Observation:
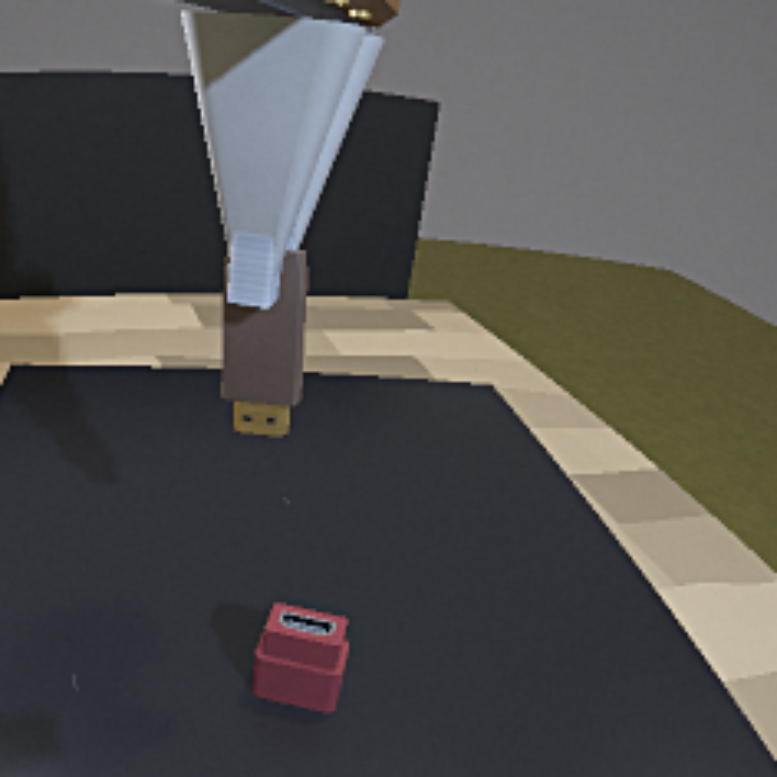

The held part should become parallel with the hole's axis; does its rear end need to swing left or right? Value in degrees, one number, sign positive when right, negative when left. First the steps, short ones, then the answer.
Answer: Tip at (260, 432)
30 mm back along its center line: (264, 319)
If it were straight, that would be at (271, 323)
The difference has a component of 8.5 px left
At about 4.08 px/mm, that's 8.5 / 4.08 = 2.1 mm
Its rear end leans asin(2.1 / 30) = 4° that way, so its tip points right
Answer: +4

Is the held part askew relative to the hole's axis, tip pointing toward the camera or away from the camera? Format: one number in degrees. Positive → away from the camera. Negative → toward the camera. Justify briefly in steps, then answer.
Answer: If it were straight, the held part would be seen about 63° from end-on
It's seen about 70° from end-on
Its rear end leans 70 - 63 = 7° away from the camera, so its tip points toward the camera
Answer: -7

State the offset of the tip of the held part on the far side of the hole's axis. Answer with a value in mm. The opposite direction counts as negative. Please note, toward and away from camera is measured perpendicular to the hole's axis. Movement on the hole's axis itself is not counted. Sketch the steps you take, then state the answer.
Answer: Tip at (260, 432), hole at (306, 624)
Gap along the axis ≈ 57.9 mm
Pushed straight in, it lands at (244, 605)
Its miss has a component of 11.3 px away from the camera
Scale that way ≈ 2.14 px/mm
Offset = 11.3 / 2.14 = 5.3 mm
Answer: +5.3

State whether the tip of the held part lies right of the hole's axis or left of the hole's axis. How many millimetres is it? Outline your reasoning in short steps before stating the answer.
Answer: Tip at (260, 432), hole at (306, 624)
Gap along the axis ≈ 57.9 mm
Pushed straight in, it lands at (244, 605)
Its miss has a component of 64.5 px left
Scale that way ≈ 3.36 px/mm
Offset = 64.5 / 3.36 = 19.2 mm
Answer: 19.2 mm left
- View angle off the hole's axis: 50 degrees
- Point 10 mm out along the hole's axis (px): (311, 597)
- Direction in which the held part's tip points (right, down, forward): [-0.05, 0.89, 0.46]
